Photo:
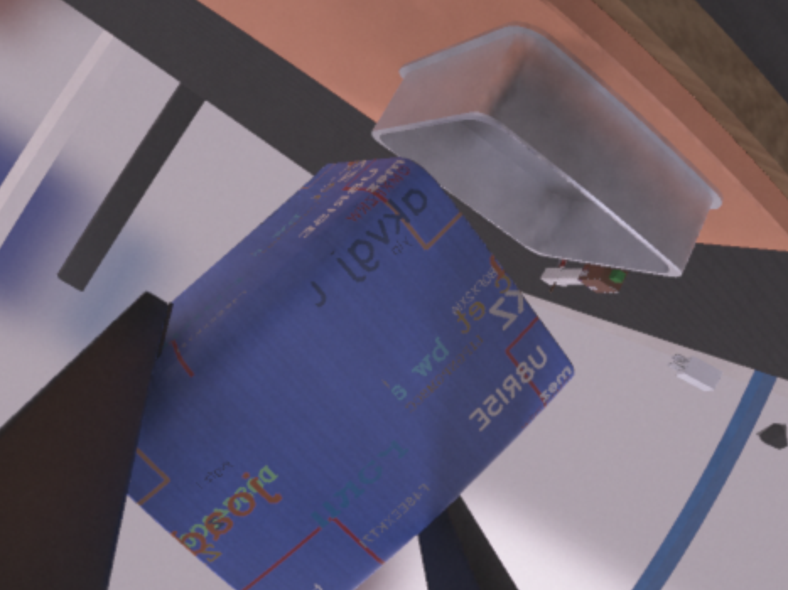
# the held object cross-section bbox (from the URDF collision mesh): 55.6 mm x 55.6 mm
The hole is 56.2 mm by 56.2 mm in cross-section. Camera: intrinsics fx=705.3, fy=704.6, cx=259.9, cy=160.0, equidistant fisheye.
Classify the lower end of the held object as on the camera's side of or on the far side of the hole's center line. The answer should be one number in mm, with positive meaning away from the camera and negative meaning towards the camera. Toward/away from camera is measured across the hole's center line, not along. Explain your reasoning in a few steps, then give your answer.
Leading end at (441, 261), hole at (516, 200)
Gap along the axis ≈ 20.4 mm
Pushed straight in, it lands at (488, 179)
Its miss has a component of 4.9 px towards the camera
Scale that way ≈ 1.23 px/mm
Offset = 4.9 / 1.23 = 4.0 mm
Answer: -4.0
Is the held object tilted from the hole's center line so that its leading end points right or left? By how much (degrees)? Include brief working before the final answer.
Leading end at (441, 261)
50 mm back along its center line: (262, 428)
If it were straight, that would be at (313, 466)
The difference has a component of 61.6 px left
At about 4.88 px/mm, that's 61.6 / 4.88 = 12.6 mm
Its back end leans asin(12.6 / 50) = 15° that way, so its leading end points right
Answer: 15° right
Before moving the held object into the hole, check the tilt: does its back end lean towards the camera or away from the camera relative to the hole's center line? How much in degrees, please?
8° towards
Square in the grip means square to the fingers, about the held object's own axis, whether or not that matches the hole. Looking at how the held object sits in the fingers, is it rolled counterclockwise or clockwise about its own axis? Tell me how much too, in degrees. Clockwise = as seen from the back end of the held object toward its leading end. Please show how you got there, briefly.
Across its leading end, its midline runs from (360, 159) to (511, 352)
Square in the fingers, that would run from (360, 159) to (511, 352)
So it's rolled about 0°
Answer: 0°
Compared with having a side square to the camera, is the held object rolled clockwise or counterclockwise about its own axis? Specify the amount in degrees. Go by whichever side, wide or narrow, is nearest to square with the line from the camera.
22° clockwise
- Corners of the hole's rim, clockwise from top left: (371, 136), (485, 116), (681, 276), (535, 253)
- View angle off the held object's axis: 75°
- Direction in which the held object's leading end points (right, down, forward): [0.74, -0.65, 0.17]
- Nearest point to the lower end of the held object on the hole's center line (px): (471, 282)
